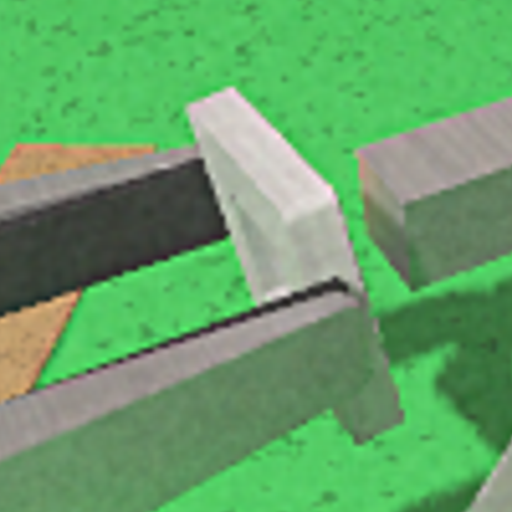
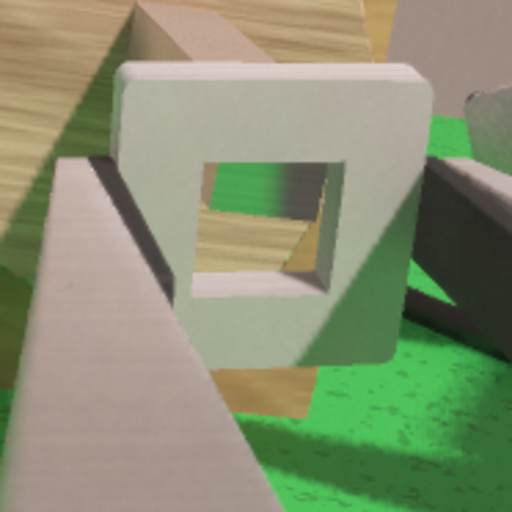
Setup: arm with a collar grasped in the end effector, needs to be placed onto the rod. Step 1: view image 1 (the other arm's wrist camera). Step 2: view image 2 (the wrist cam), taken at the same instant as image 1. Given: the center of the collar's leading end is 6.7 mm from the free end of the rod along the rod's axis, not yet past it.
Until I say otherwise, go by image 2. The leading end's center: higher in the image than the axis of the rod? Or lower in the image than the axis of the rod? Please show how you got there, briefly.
Leading end at [255, 207], rod at [274, 161]
Gap along the axis ≈ 6.7 mm
Pushed straight on, it lands at [240, 188]
Its miss has a component of 26.1 px toward the bottom of the picture
Scale that way ≈ 9.44 px/mm
Offset = 26.1 / 9.44 = 2.8 mm
Answer: Lower
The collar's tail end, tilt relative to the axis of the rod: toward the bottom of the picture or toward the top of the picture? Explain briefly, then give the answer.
Leading end at [255, 207]
10 mm back along its center line: [279, 250]
If it were straight, that would be at [279, 239]
The difference has a component of 10.8 px toward the bottom of the picture
At about 10.35 px/mm, that's 10.8 / 10.35 = 1.0 mm
Its tail end leans asin(1.0 / 10) = 6° that way, so its leading end points toward the top of the picture
Answer: Down
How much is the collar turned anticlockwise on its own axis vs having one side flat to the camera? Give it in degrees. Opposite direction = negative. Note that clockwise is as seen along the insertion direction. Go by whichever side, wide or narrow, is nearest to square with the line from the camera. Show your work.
Across its leading end, its midline runs from [105, 208] to [398, 205]
Square to the camera, that would run from [123, 284] to [385, 128]
So it's rolled about 33° clockwise
Answer: -33
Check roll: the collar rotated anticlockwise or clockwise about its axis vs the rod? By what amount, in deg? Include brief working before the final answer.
Across its leading end, its midline runs from [105, 208] to [398, 205]
Matched to the rod, that would run from [107, 190] to [394, 222]
So it's rolled about 7° anticlockwise
Answer: Anticlockwise, 7°
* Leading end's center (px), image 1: [317, 249]
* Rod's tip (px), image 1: [383, 220]
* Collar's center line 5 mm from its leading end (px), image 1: [274, 270]
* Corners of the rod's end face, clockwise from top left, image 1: [355, 148], [402, 204], [411, 292], [366, 234]
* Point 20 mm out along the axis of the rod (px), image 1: [201, 285]
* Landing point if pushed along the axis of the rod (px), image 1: [374, 229]
